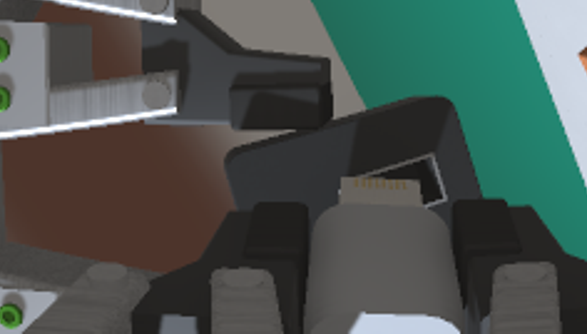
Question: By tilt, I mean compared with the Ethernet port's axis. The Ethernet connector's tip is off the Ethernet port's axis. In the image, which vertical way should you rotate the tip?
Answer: Down
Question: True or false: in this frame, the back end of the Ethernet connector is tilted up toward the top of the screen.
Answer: False
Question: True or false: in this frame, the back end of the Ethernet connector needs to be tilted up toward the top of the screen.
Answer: True
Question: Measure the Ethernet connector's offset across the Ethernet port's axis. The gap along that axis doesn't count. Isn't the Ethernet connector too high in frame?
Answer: No
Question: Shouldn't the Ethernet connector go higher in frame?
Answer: Yes
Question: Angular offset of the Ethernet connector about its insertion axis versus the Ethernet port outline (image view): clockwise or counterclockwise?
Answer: clockwise
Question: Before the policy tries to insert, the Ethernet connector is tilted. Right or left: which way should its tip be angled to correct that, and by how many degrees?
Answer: Left, 8 degrees
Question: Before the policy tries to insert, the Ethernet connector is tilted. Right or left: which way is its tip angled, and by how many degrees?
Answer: Right, 8 degrees
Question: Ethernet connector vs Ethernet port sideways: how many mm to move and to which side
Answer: 4 mm, right
